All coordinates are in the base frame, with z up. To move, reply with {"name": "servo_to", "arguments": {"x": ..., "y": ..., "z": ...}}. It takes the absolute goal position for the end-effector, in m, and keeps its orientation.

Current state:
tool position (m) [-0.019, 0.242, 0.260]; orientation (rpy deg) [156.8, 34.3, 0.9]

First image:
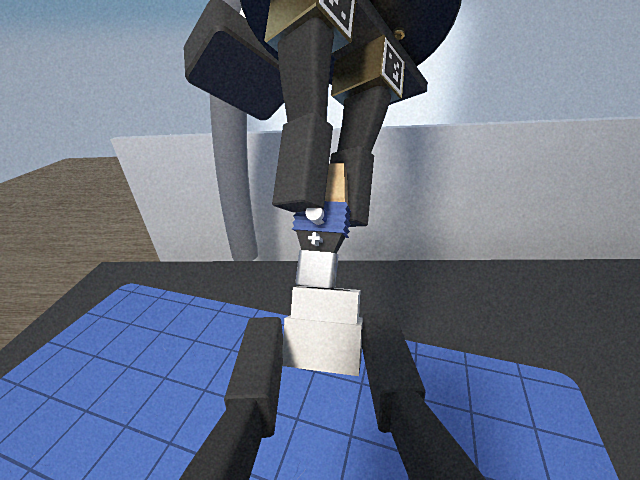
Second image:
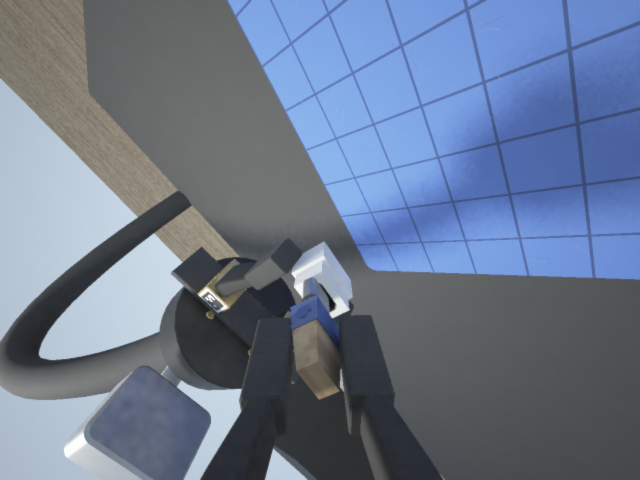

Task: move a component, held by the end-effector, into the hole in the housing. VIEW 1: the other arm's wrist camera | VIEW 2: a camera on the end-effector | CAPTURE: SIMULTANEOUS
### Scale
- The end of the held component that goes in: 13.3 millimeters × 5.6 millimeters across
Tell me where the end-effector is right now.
[-0.019, 0.242, 0.260]
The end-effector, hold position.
{"name": "servo_to", "arguments": {"x": -0.019, "y": 0.242, "z": 0.260}}
